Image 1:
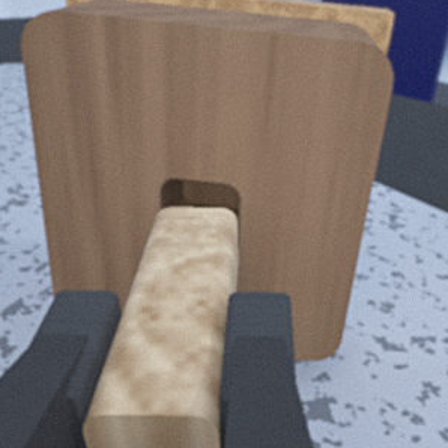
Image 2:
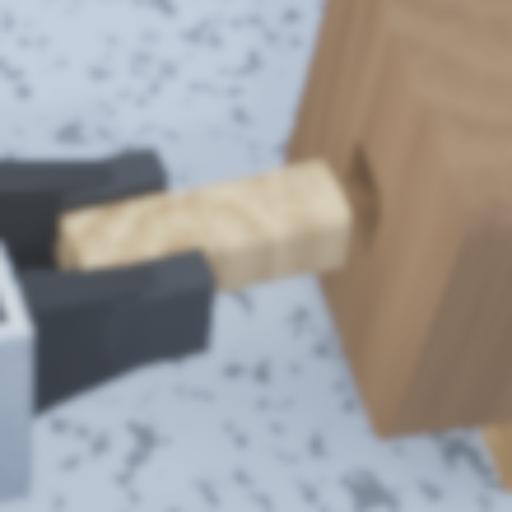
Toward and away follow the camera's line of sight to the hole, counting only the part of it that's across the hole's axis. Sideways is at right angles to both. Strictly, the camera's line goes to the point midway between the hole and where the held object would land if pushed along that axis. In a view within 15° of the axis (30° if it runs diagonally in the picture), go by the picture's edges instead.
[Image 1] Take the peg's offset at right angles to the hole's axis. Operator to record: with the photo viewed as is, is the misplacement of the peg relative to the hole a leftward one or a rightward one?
Rightward
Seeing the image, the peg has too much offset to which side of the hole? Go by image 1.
The right
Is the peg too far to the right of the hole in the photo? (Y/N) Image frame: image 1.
Y
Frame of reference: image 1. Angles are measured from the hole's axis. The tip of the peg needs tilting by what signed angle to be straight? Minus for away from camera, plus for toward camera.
-2°
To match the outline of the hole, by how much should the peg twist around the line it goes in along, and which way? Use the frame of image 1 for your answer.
Clockwise, 4°.
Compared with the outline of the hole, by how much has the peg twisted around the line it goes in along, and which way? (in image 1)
Anticlockwise, 4°.
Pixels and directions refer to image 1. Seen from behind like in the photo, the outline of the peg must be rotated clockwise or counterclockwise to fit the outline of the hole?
clockwise
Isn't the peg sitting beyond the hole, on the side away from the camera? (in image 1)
Yes
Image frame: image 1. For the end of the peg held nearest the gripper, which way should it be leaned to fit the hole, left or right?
left
